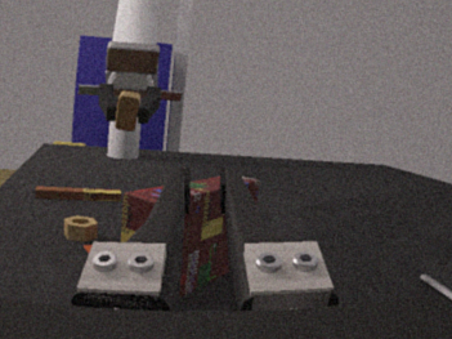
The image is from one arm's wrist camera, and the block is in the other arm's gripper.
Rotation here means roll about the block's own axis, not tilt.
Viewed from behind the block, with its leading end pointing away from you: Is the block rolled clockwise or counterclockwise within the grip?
counterclockwise

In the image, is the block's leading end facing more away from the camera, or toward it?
toward

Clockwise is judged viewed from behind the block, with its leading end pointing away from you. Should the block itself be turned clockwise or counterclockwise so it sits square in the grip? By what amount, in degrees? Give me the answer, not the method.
clockwise, 5°

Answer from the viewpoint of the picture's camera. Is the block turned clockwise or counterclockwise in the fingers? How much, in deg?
clockwise, 5°
